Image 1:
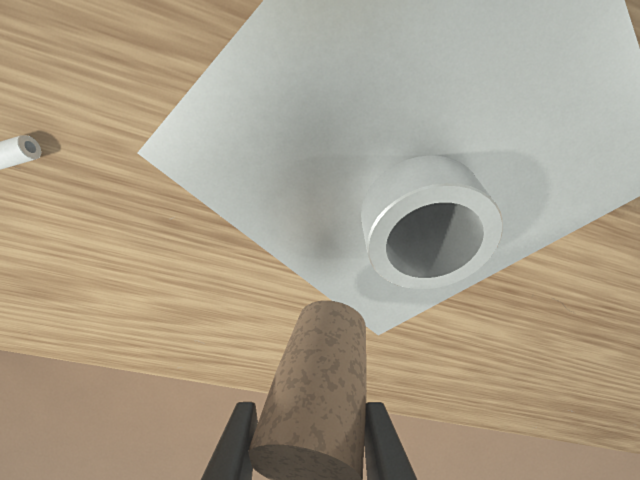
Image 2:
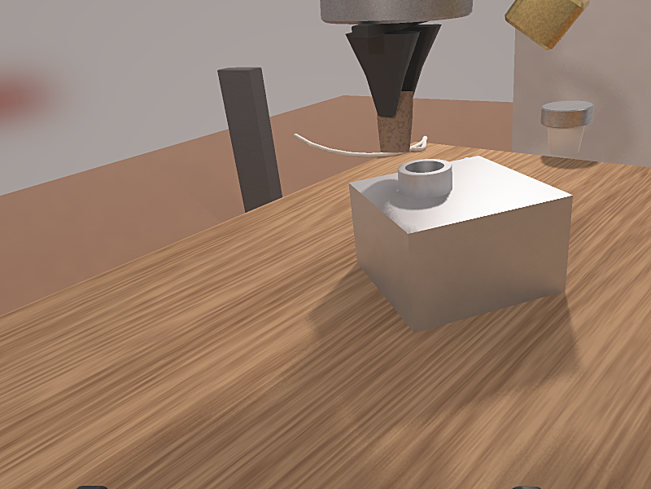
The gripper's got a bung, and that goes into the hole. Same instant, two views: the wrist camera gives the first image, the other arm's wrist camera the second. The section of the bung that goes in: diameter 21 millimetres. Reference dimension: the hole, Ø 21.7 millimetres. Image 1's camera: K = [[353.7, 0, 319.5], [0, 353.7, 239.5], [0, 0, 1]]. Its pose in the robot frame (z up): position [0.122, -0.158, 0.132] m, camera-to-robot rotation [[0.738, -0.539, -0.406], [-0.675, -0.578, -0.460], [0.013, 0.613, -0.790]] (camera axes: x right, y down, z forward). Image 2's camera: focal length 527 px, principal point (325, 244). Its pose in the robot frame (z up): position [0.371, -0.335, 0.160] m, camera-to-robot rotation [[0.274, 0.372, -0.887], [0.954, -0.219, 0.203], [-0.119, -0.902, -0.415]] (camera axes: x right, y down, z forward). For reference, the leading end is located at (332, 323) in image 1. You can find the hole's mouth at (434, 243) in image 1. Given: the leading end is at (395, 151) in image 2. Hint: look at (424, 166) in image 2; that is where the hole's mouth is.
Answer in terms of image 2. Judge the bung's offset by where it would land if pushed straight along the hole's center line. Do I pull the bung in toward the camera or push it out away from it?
Pull it in toward the camera, 30 mm.
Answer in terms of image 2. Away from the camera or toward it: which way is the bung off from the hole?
away
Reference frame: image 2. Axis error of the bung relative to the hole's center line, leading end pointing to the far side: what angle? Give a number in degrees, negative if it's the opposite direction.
-11
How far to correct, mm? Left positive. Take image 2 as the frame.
-17 mm
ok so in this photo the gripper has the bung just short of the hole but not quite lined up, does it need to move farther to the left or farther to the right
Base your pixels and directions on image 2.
farther to the right
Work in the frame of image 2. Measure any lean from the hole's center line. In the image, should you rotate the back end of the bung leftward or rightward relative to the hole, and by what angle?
Leftward, 3°
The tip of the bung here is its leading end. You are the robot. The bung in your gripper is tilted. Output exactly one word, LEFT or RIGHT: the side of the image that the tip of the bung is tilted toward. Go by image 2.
LEFT
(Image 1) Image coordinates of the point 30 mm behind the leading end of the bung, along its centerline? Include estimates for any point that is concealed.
(308, 442)
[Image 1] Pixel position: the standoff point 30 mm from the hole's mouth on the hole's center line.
(484, 360)
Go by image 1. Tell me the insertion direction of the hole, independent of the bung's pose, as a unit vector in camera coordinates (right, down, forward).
[-0.01, -0.61, 0.79]
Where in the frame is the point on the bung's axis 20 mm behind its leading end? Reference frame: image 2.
(394, 118)
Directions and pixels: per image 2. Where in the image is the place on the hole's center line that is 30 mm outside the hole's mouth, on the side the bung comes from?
(422, 112)
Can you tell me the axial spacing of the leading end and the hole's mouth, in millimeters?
2 mm
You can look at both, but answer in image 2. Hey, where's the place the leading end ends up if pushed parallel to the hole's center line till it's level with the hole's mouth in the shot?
(395, 154)
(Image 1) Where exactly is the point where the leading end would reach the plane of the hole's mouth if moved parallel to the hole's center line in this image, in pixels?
(331, 317)
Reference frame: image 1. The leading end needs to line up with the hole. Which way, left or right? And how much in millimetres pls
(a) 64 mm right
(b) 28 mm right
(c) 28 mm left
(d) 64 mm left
b
